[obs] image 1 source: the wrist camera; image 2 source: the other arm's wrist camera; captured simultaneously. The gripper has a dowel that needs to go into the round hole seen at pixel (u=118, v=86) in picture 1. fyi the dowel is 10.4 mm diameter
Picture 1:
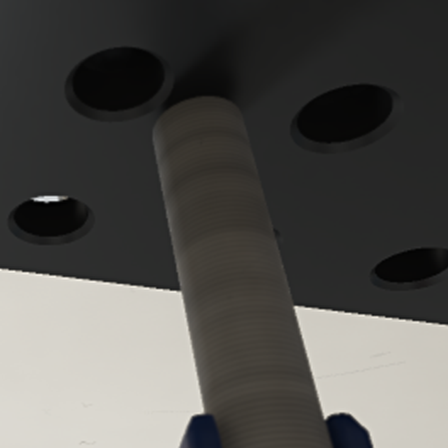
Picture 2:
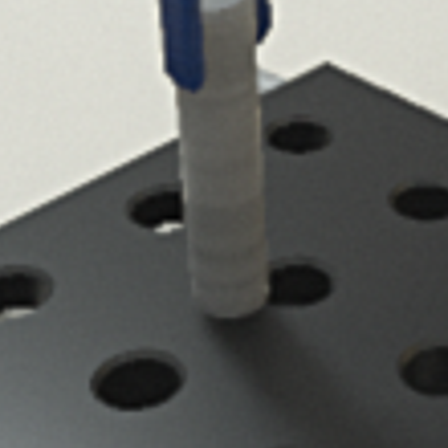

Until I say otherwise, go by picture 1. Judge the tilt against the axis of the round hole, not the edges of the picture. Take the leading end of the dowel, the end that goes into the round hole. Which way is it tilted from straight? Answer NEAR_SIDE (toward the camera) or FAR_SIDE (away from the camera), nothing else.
FAR_SIDE
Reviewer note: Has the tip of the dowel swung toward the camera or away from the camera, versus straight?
The tip has swung 3° away from the camera.
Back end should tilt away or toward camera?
away
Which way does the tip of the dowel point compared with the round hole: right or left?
Left
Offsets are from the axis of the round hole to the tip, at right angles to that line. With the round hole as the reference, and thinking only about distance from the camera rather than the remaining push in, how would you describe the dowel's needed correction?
Closer to the camera
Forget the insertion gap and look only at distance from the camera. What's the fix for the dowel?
Move it toward the camera.
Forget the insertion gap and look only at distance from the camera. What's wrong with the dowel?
Too far from the camera.
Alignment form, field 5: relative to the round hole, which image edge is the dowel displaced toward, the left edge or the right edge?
Right edge
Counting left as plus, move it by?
8.2 mm
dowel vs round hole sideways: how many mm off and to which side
8.2 mm, right
